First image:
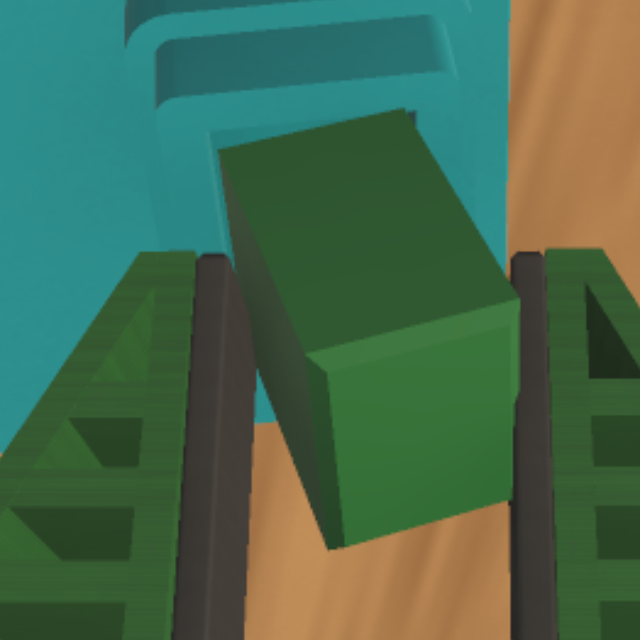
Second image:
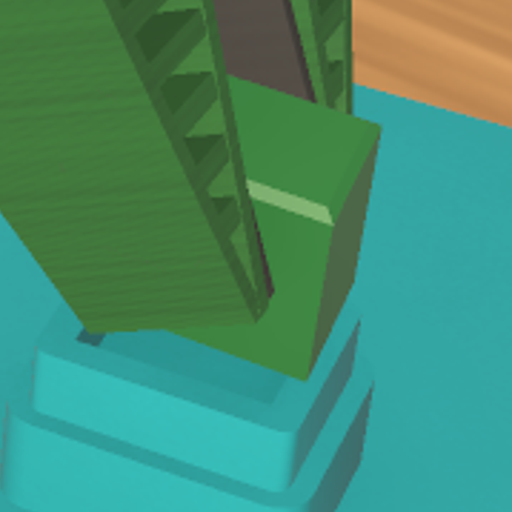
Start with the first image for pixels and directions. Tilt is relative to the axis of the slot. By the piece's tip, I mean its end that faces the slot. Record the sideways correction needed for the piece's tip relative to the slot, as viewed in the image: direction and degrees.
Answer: Right, 11.6°
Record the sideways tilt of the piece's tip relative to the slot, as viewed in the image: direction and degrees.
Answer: Left, 11.6°
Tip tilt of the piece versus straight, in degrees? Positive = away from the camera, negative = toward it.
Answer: +2.9°
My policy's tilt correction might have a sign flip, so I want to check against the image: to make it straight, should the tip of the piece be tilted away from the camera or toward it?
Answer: The tip should be tilted toward the camera.
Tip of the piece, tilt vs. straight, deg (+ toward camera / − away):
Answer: -2.9°
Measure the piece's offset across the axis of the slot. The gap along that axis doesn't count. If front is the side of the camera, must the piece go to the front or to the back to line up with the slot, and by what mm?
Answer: To the back, 3.3 mm.
